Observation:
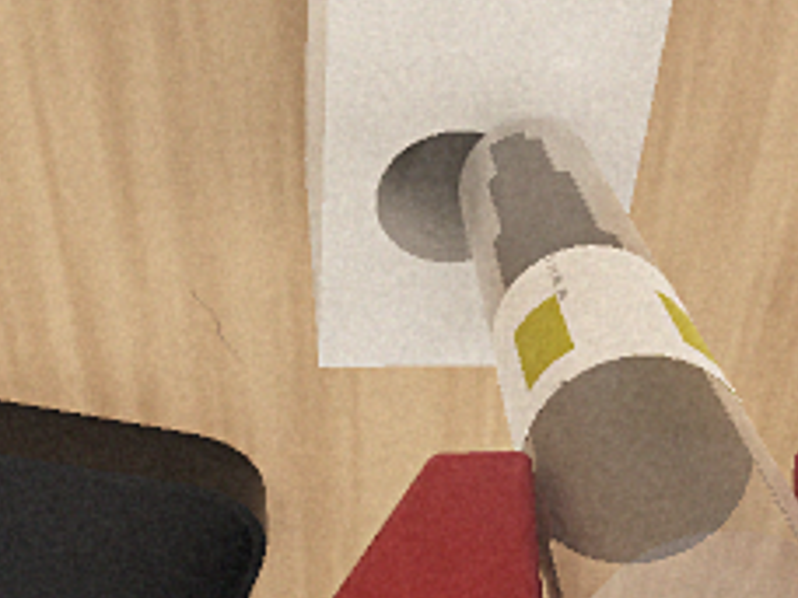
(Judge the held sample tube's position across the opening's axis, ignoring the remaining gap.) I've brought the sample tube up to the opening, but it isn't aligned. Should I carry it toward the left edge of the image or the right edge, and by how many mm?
The left edge, 8.8 mm

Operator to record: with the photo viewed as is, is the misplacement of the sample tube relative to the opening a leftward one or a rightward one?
Rightward

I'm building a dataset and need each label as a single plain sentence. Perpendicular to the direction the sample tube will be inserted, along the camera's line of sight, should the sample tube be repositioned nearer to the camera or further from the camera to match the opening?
It should be repositioned further from the camera.

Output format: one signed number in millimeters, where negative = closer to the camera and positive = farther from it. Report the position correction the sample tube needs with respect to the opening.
2.0

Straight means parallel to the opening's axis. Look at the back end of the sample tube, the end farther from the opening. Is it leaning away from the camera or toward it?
Toward it

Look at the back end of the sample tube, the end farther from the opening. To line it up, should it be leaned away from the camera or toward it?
Away
